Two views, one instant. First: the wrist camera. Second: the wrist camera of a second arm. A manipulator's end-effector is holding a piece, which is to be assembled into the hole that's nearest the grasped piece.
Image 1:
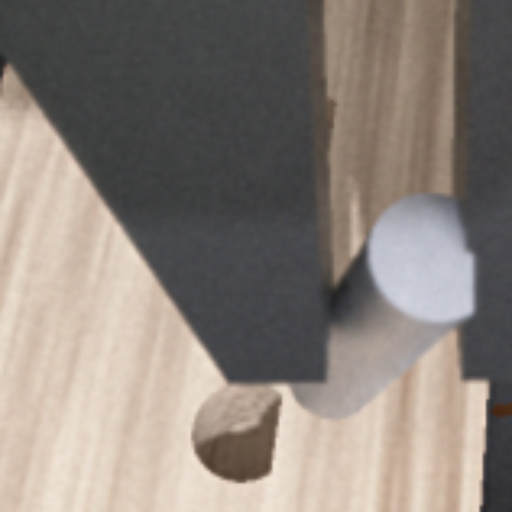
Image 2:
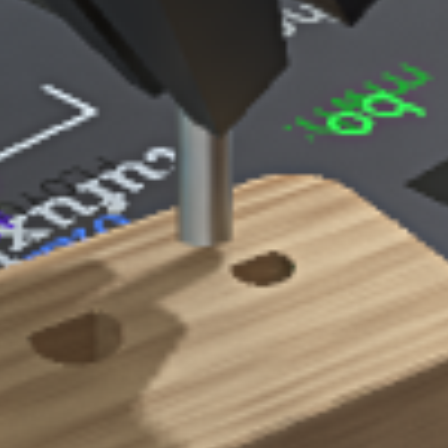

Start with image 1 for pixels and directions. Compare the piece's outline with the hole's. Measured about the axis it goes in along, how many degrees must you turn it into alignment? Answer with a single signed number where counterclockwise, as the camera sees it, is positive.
-6 degrees

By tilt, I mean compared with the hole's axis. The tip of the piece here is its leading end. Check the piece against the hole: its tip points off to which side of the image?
Left

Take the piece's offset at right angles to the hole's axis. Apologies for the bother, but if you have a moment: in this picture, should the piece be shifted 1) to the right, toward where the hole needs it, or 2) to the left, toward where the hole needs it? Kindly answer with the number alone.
2

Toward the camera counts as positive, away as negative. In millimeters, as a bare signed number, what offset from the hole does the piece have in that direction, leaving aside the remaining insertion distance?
-2

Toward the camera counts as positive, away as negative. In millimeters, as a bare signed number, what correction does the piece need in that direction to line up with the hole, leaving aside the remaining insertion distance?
2

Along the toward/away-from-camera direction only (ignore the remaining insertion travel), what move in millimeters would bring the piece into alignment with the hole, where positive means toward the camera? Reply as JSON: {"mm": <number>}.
{"mm": 2}

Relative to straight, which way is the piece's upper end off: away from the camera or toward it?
Its upper end is off toward the camera.

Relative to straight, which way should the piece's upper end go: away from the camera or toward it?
Its upper end should go away from the camera.
